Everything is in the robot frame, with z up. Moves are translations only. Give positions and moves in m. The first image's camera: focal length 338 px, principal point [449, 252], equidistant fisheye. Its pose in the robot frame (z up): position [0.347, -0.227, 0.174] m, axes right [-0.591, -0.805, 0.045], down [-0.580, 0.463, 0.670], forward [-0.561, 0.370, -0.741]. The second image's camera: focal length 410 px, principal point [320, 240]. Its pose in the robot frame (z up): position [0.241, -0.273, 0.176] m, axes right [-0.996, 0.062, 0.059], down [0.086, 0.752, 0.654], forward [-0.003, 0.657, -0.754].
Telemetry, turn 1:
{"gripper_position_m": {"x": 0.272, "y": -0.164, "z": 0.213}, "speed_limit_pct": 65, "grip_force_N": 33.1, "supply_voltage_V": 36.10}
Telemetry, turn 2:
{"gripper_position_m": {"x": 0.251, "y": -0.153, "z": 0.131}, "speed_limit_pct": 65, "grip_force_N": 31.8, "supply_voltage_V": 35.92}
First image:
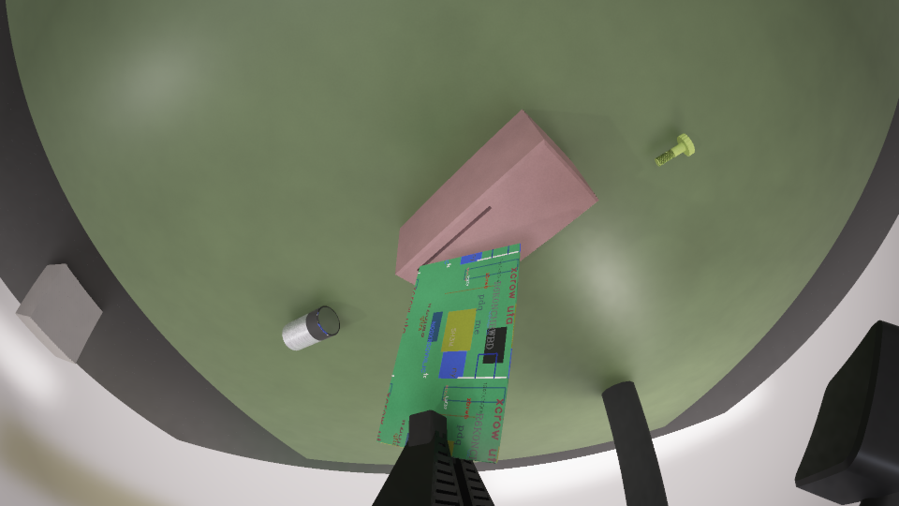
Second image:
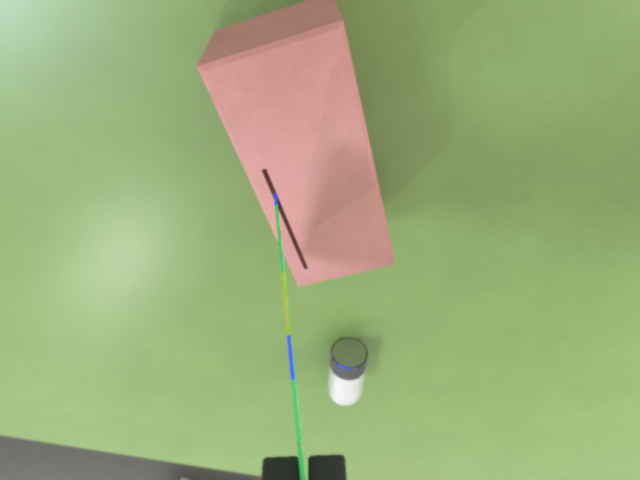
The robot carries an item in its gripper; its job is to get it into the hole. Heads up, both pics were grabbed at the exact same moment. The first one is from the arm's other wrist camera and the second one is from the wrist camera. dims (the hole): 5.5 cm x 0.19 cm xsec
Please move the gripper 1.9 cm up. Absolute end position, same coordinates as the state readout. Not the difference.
{"x": 0.251, "y": -0.153, "z": 0.150}
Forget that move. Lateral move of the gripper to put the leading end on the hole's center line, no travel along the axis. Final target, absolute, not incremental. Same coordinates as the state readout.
{"x": 0.249, "y": -0.145, "z": 0.131}
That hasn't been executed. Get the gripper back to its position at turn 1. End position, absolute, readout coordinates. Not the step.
{"x": 0.272, "y": -0.164, "z": 0.213}
